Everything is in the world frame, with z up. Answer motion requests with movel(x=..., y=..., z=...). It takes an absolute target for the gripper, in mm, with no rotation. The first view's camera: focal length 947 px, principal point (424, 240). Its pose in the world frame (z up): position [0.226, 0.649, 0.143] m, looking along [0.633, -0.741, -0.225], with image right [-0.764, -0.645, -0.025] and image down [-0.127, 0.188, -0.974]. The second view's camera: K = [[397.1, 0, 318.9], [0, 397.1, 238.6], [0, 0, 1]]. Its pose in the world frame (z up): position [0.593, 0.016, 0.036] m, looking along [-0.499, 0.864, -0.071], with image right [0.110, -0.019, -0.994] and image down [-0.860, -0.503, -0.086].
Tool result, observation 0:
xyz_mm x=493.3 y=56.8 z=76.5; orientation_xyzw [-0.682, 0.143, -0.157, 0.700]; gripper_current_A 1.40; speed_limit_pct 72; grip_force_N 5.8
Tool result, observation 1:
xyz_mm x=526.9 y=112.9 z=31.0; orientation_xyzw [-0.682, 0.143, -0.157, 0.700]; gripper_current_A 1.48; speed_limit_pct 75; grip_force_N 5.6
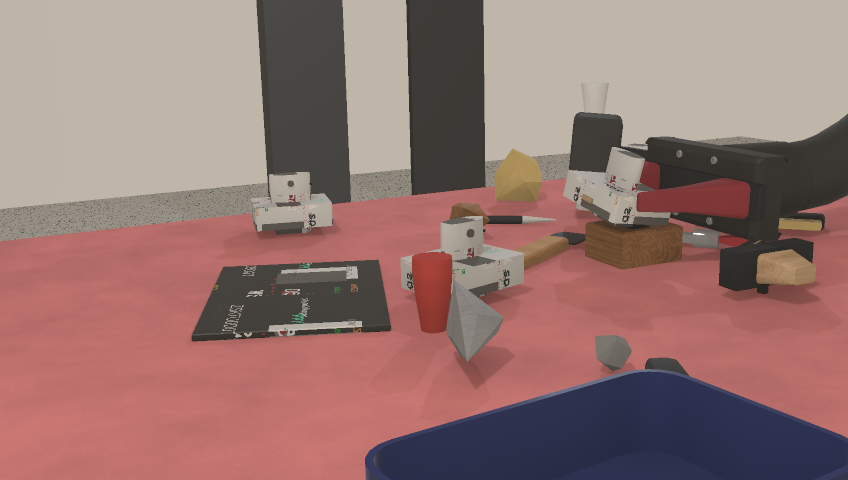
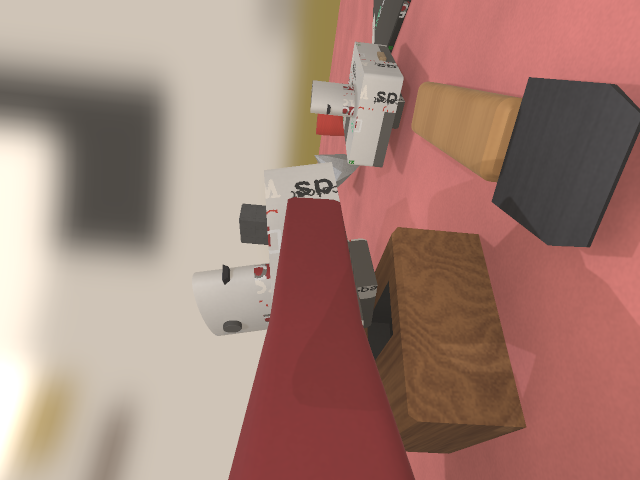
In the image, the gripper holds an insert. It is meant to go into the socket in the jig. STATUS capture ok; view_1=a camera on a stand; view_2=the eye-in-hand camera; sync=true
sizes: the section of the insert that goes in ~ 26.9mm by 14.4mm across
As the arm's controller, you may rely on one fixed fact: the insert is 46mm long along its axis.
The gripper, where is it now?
x=526.9 y=112.9 z=31.0

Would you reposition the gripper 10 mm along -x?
movel(x=516.9, y=112.9, z=31.0)

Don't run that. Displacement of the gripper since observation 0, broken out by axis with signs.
x=33.6 y=56.1 z=-45.5

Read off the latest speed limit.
75%
